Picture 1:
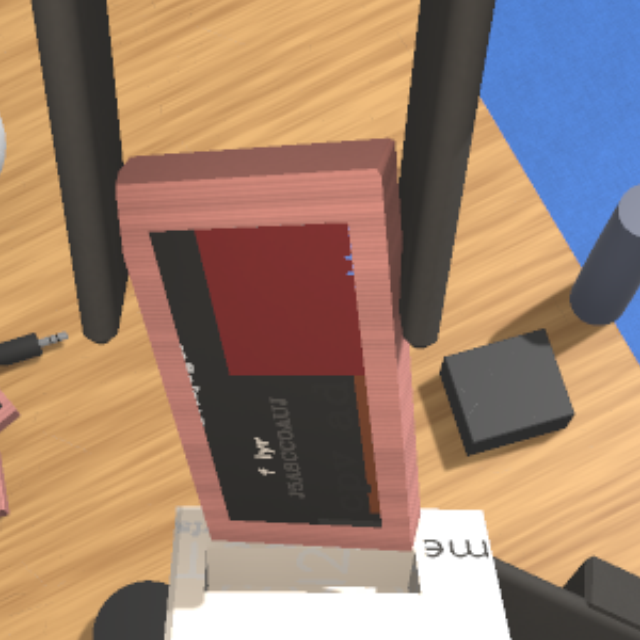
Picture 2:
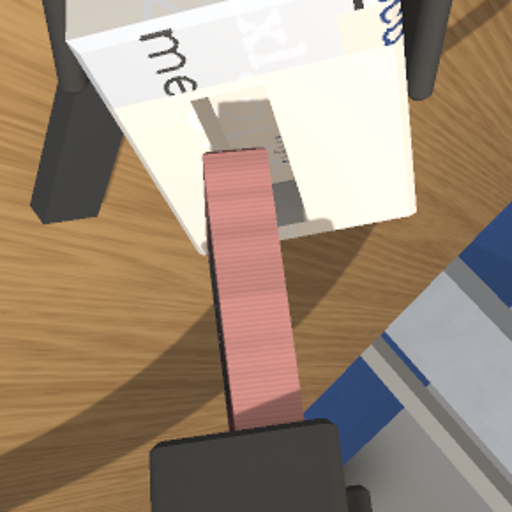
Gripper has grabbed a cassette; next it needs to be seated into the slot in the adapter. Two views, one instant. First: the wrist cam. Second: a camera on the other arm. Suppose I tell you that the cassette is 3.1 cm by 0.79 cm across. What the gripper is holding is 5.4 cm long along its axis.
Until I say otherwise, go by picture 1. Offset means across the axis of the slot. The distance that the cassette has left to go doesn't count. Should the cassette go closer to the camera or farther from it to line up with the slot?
Closer

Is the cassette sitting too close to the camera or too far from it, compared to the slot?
Too far

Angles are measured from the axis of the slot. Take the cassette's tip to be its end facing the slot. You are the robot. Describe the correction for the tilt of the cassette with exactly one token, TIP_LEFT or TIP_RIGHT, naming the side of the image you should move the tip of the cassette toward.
TIP_LEFT

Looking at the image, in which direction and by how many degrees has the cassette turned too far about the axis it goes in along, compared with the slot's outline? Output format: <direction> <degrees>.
clockwise 15

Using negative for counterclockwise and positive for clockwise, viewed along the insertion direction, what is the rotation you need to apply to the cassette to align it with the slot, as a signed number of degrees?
-15°

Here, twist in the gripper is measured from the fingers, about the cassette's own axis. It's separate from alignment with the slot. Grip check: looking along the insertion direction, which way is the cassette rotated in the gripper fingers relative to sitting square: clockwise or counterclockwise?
Clockwise

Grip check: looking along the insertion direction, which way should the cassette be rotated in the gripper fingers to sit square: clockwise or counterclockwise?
Counterclockwise
